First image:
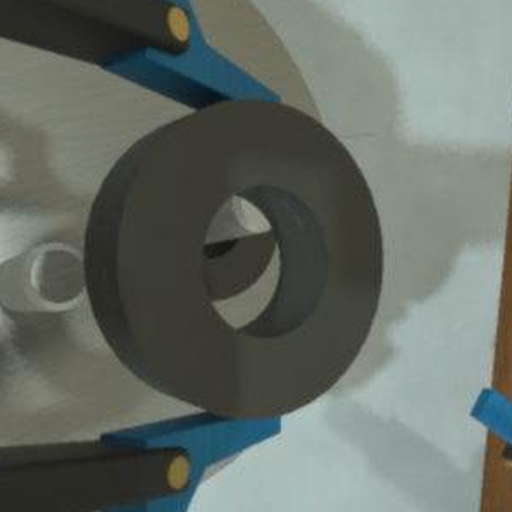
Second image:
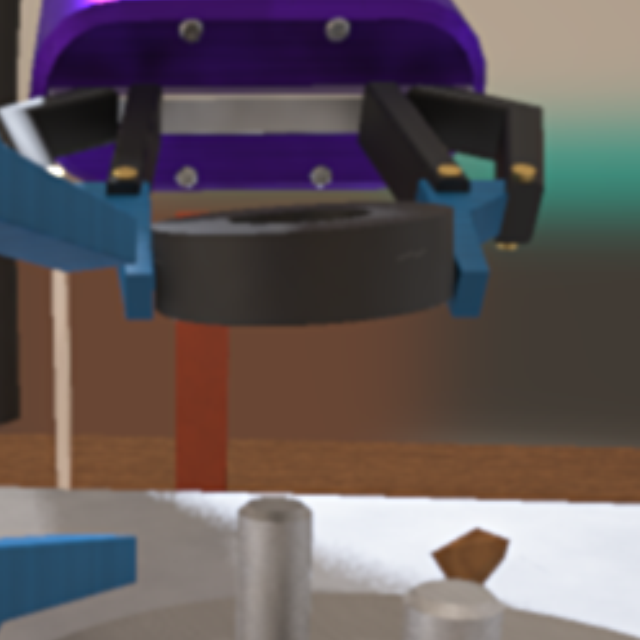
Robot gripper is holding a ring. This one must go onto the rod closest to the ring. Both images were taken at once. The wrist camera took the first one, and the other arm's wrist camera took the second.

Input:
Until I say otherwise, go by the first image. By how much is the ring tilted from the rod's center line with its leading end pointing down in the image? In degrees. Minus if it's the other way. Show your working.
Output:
Leading end at (224, 262)
10 mm back along its center line: (252, 262)
If it were straight, that would be at (249, 259)
The difference has a component of 4.0 px down in the image
At about 5.51 px/mm, that's 4.0 / 5.51 = 0.7 mm
Its tail end leans asin(0.7 / 10) = 4° that way, so its leading end points up in the image
Answer: -4

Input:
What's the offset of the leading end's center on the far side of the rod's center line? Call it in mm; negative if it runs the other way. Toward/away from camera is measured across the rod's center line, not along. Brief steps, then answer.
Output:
The first image: leading end at (224, 262), rod at (59, 276)
The second image: leading end at (301, 300), rod at (275, 503)
Let g be the gap along the axis, d the offset away from the first image's camera, and s the offset downward in the first image
s ≈ 3.0 mm
In the first image it looks 30.4 mm out along the axis: 0.24 g + 0.97 d - 0.04 s = 30.4
In the second image it looks 39.0 mm out along the axis: 0.96 g - 0.25 d - 0.09 s = 39.0
Solving: g = 46.1 mm, d = 20.1 mm
Answer: 20.1

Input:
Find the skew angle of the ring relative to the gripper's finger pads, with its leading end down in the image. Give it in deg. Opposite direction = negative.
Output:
-4

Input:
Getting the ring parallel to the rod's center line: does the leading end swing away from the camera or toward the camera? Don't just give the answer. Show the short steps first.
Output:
If it were straight, the ring would be seen about 28° from end-on
It's seen about 31° from end-on
Its tail end leans 31 - 28 = 3° away from the camera, so its leading end points toward the camera
Answer: away
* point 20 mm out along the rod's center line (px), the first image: (81, 271)
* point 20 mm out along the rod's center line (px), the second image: (278, 413)
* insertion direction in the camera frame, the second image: [0.01, 0.97, 0.26]
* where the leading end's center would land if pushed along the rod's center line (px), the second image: (294, 531)
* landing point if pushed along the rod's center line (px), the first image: (140, 274)

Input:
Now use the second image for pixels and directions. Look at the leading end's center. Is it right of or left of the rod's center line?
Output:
right

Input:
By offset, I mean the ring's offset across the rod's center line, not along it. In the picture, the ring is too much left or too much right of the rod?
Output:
Too much right
